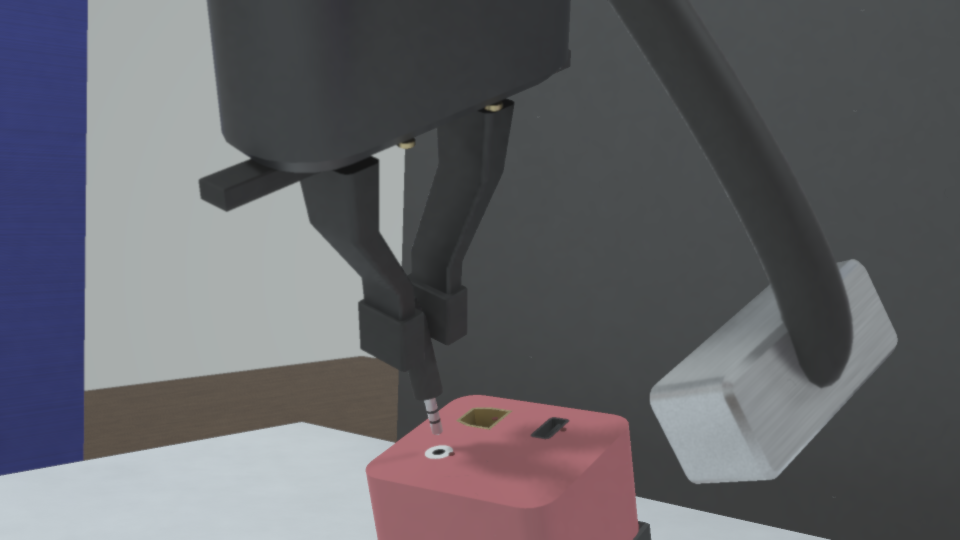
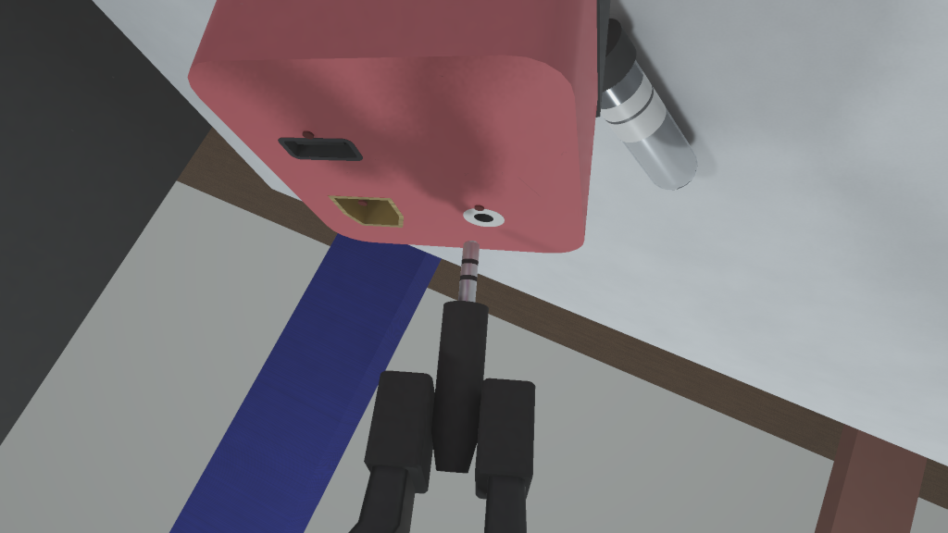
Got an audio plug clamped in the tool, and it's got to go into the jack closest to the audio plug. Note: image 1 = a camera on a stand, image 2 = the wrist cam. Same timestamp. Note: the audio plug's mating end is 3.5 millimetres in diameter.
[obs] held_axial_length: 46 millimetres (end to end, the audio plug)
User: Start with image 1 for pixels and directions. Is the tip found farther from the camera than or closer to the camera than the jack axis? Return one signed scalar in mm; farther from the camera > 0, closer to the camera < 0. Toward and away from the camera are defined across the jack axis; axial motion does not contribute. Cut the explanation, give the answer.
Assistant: 2.0
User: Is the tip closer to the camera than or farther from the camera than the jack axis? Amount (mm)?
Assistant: 2.0 mm farther
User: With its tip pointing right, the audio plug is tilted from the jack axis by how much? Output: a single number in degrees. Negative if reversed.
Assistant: 4
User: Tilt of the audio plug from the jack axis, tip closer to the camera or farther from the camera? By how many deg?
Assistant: 1 degree farther
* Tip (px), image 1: (437, 433)
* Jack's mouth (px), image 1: (438, 452)
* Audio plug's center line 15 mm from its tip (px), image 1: (427, 390)
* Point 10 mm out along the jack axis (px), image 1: (434, 423)
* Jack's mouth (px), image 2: (483, 217)
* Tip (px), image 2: (471, 242)
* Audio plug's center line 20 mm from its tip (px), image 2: (463, 335)
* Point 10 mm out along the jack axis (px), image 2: (476, 261)
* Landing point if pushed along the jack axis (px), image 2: (475, 218)
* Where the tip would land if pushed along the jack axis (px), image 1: (440, 449)
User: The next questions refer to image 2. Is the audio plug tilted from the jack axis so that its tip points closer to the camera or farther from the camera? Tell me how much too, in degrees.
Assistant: 2 degrees closer
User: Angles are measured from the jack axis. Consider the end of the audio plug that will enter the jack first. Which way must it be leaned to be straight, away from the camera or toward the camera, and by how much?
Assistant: Away from the camera, 2°
